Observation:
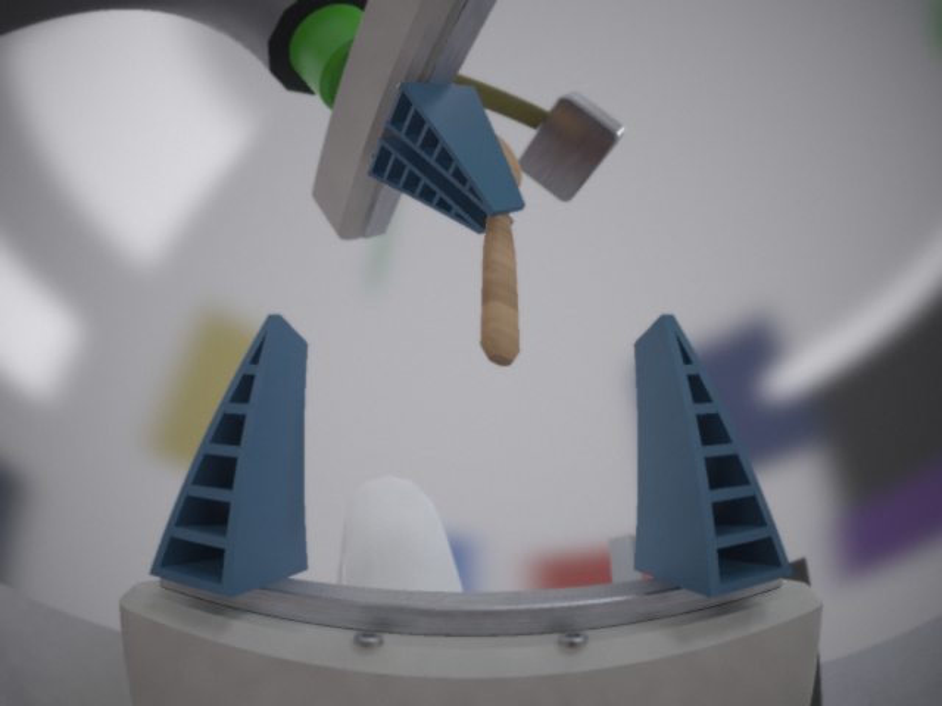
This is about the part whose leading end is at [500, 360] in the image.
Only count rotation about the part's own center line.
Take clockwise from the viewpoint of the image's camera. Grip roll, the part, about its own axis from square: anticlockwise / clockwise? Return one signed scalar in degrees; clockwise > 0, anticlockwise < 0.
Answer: +14
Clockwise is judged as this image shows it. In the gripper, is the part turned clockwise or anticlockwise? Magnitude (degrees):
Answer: Clockwise, 14 degrees
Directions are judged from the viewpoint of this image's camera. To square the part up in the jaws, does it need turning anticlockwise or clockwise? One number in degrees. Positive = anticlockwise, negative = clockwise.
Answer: +14
